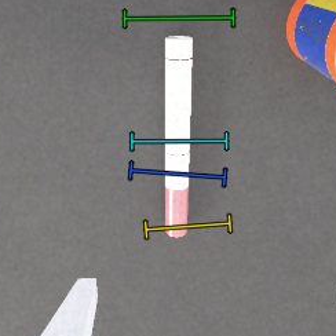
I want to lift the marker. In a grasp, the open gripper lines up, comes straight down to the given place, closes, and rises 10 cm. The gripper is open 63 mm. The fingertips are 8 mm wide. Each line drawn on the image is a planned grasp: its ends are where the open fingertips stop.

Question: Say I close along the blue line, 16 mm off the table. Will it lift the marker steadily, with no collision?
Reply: No
